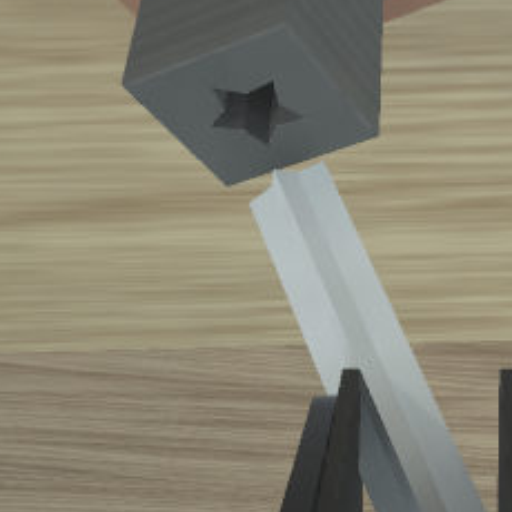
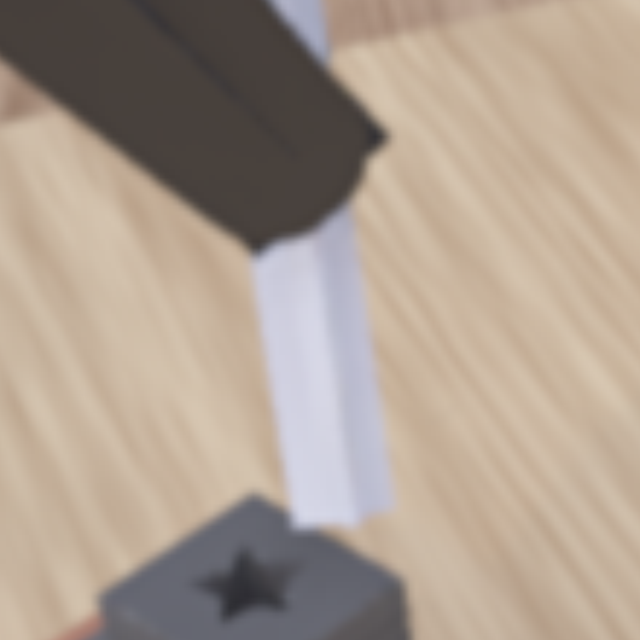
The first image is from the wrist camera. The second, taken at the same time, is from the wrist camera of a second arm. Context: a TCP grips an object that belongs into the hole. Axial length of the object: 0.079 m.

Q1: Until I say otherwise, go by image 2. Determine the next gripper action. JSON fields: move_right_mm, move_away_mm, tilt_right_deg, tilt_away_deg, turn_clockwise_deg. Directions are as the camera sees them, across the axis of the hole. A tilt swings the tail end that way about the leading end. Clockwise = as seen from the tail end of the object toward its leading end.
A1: {"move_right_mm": -10.7, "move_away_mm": -6.0, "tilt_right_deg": -1, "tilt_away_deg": -24, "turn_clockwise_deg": -25}
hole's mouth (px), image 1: (253, 113)
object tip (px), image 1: (291, 187)
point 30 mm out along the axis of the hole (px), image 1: (227, 321)
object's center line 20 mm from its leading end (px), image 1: (347, 314)
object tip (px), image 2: (340, 514)
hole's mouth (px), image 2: (250, 584)
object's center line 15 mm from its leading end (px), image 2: (319, 377)
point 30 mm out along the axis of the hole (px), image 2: (203, 351)
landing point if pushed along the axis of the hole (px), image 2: (343, 533)
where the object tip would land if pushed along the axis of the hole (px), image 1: (293, 171)
